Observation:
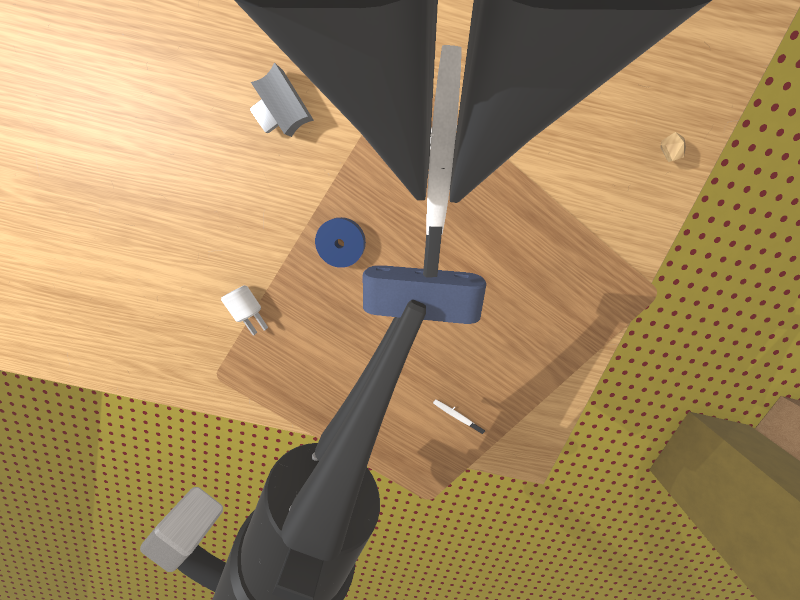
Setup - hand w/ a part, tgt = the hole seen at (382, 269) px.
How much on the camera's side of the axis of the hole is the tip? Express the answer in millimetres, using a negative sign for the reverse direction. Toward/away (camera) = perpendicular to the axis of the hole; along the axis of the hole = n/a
20.3

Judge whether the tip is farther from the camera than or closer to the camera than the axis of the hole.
closer

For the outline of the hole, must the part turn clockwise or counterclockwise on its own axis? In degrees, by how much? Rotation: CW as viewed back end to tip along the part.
Can't tell exactly from this view: probably between 24° clockwise and 9° counterclockwise. A closer look or another angle would help.

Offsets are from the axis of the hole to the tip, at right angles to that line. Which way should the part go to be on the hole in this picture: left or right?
left
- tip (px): x=430, y=276
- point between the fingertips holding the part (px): x=439, y=181
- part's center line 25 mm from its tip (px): x=437, y=205
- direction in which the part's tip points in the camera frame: [-0.04, 0.90, 0.43]
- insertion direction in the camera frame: [-0.04, 0.90, 0.43]
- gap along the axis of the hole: 5.9 mm
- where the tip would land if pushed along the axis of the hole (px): x=429, y=290
